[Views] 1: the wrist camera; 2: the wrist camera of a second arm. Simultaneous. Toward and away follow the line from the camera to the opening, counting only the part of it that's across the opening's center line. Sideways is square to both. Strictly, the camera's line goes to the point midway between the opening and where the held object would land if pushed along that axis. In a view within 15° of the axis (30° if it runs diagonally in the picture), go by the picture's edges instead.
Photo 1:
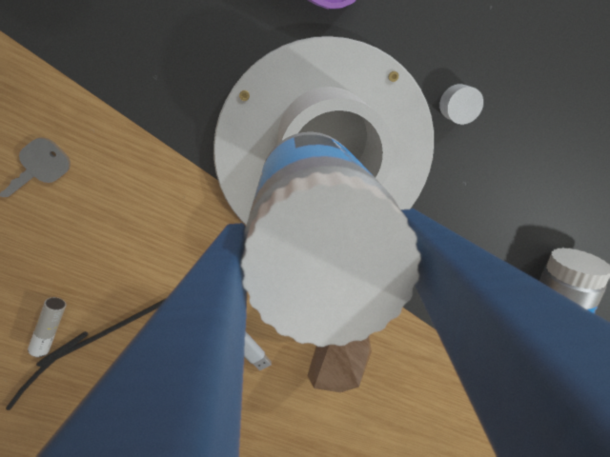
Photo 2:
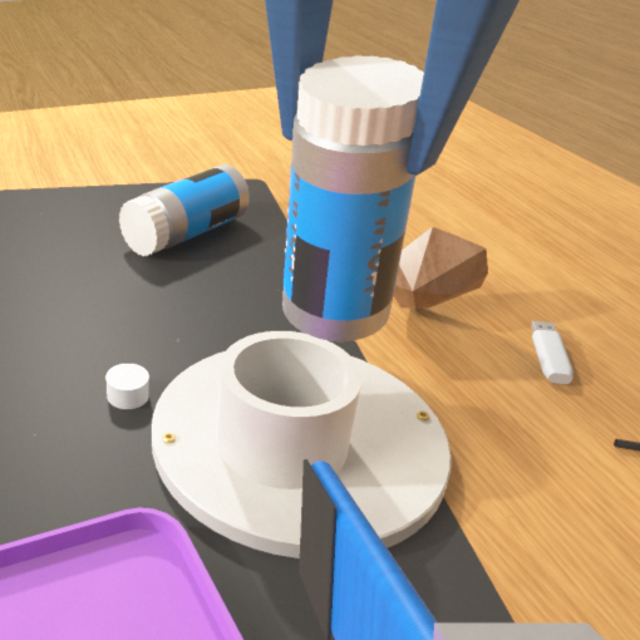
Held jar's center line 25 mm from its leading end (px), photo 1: (312, 193)
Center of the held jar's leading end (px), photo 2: (335, 309)
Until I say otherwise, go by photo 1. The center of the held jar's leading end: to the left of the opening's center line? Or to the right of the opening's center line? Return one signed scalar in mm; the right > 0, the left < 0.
-16.4
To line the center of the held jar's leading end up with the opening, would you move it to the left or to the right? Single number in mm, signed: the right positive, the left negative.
16.4
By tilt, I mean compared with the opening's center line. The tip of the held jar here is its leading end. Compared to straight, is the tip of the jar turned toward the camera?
No
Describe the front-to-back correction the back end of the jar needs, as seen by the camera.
Leaning away from the camera
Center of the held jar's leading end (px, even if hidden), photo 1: (308, 179)
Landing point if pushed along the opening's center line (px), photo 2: (321, 393)
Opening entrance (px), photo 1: (336, 158)
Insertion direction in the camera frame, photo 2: [0.00, 0.82, 0.58]
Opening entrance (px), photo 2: (290, 370)
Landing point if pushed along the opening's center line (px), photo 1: (301, 152)
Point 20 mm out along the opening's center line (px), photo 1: (342, 169)
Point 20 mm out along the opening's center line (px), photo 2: (295, 334)
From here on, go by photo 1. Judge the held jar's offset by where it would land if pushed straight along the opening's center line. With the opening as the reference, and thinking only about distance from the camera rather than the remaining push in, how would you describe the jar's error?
Closer to the camera than the target
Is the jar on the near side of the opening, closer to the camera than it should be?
Yes
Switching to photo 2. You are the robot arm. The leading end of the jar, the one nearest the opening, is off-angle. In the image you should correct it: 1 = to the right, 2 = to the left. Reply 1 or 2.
2
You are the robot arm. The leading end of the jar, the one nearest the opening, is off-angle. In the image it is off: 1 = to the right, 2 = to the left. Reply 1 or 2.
1
